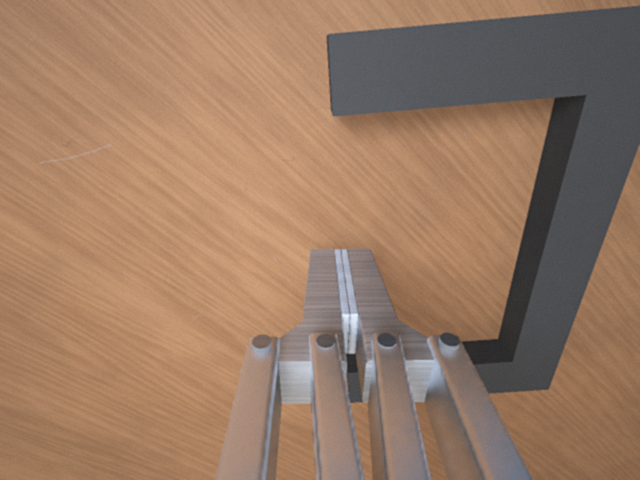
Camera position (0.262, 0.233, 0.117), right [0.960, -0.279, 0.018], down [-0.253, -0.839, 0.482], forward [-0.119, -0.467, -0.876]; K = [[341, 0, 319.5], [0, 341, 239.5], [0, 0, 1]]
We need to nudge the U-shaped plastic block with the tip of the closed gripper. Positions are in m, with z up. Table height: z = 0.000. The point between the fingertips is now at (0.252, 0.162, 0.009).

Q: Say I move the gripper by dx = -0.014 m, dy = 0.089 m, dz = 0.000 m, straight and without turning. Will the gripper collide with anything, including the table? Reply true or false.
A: false

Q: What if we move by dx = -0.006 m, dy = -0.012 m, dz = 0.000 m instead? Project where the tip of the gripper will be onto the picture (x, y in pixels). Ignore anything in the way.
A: (333, 295)
